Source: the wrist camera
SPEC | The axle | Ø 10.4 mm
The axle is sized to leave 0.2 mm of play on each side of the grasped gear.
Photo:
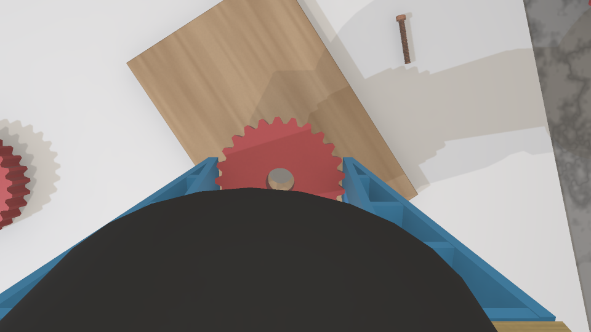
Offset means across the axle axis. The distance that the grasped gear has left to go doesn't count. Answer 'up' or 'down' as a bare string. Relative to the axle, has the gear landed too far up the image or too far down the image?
down
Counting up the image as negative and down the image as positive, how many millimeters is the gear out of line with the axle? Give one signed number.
+2.2 mm
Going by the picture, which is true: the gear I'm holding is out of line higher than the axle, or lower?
lower
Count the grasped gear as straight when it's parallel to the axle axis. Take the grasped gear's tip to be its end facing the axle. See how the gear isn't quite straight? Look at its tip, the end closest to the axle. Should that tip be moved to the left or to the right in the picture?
Left
